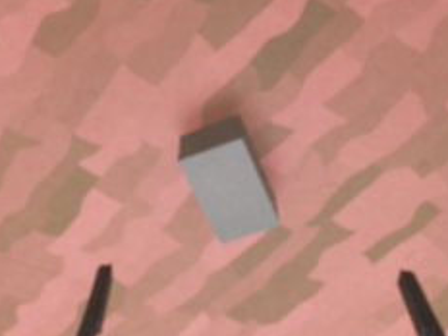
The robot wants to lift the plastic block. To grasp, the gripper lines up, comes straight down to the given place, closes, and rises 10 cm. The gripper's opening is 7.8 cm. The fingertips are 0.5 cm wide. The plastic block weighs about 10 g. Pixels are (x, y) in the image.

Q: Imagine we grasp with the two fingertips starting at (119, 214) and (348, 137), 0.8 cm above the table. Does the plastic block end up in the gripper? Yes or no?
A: Yes
